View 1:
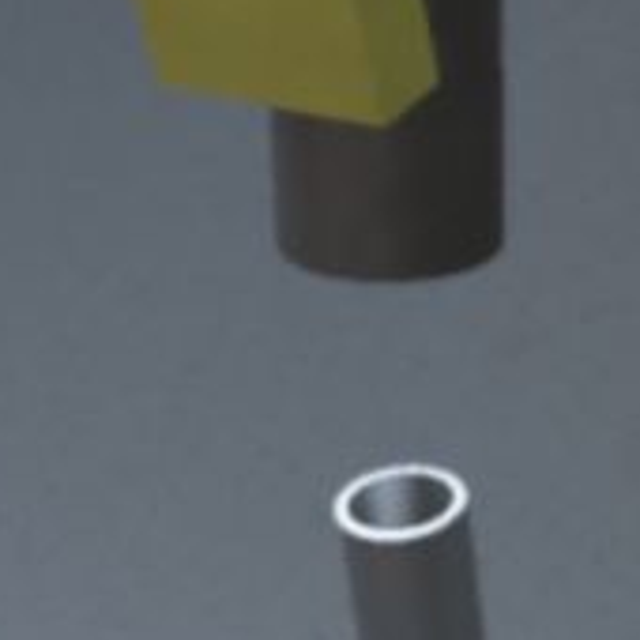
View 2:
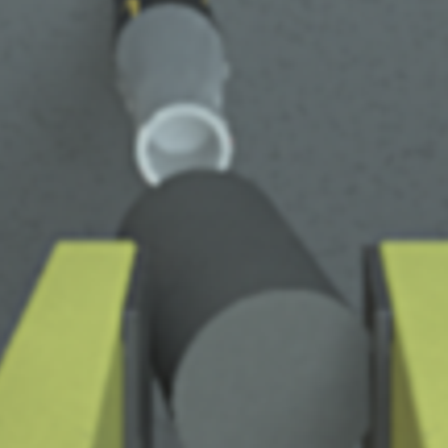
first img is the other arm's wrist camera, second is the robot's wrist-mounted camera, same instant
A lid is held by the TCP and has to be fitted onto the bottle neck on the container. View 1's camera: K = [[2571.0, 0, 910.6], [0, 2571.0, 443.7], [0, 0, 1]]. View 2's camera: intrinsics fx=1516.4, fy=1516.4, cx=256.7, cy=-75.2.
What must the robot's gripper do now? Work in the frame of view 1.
Tilt the lid's rear end 6 degrees left and 6 degrees towards the camera, pivoting on its leading end. Shift the lid 2 mm left and 1 mm away from the camera. Then push it straight on.
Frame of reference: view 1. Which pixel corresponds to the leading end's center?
(391, 243)
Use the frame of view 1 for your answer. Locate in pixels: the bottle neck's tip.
(400, 501)
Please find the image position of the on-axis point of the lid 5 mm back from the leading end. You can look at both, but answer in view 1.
(389, 178)
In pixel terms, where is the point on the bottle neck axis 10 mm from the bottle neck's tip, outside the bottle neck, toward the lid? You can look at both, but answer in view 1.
(384, 391)
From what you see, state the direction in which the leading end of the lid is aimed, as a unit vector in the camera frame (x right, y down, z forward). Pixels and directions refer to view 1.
[-0.05, 0.91, 0.41]
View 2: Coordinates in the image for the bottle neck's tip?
(184, 151)
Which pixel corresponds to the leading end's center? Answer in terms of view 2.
(199, 249)
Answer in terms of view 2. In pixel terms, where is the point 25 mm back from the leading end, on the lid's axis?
(264, 367)
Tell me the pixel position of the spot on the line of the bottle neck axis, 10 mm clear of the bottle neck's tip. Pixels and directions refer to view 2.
(189, 181)
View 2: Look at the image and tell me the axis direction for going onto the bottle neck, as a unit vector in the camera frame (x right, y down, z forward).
[-0.10, -0.16, 0.98]
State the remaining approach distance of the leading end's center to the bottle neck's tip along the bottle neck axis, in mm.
23 mm
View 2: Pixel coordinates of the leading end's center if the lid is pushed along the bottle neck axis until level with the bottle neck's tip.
(186, 172)
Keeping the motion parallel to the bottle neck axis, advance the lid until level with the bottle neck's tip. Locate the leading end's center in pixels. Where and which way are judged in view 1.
(427, 506)
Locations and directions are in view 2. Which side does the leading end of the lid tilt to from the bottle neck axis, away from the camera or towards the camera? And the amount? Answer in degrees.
Towards, 2 degrees
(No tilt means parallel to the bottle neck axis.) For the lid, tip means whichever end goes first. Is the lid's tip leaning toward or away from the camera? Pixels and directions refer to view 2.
It's leaning toward the camera.
